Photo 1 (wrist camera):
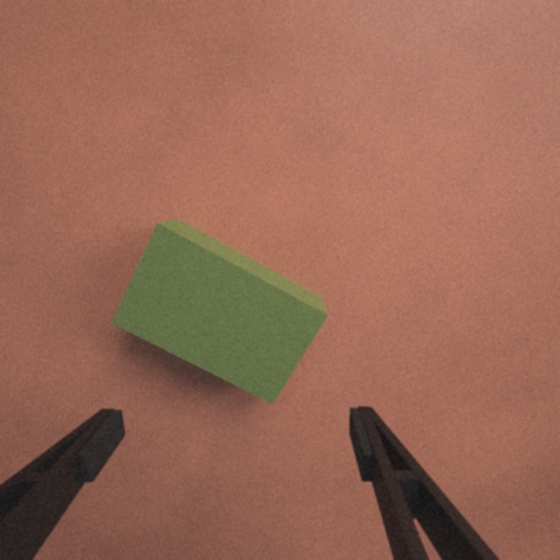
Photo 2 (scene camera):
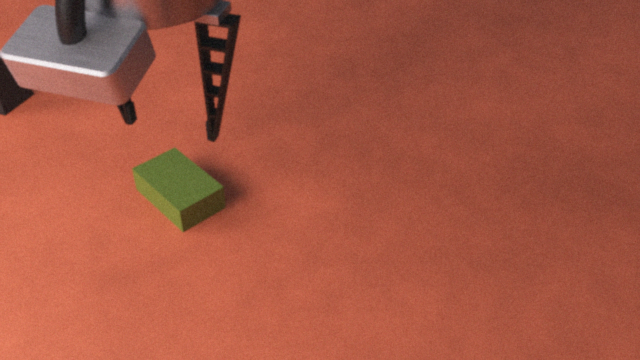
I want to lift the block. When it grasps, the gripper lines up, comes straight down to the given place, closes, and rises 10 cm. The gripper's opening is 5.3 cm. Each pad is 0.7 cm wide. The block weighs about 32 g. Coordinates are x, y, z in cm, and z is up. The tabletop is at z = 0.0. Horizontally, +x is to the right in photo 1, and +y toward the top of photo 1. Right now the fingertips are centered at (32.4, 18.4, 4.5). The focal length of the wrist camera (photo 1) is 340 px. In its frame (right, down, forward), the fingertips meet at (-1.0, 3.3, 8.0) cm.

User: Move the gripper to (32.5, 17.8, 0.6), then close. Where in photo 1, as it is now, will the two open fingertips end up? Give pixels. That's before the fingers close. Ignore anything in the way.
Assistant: (180, 369) and (331, 367)

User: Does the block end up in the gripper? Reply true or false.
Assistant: false

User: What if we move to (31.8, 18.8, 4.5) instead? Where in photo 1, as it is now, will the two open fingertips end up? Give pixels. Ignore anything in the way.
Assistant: (99, 406) and (325, 404)

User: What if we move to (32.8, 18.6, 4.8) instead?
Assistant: (137, 425) and (373, 423)

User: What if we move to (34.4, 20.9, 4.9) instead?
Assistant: (201, 331) and (462, 327)

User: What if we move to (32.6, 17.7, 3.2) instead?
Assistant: (157, 414) and (348, 413)

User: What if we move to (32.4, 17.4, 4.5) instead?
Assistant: (129, 456) and (346, 455)

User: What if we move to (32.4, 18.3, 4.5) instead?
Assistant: (125, 425) and (348, 423)
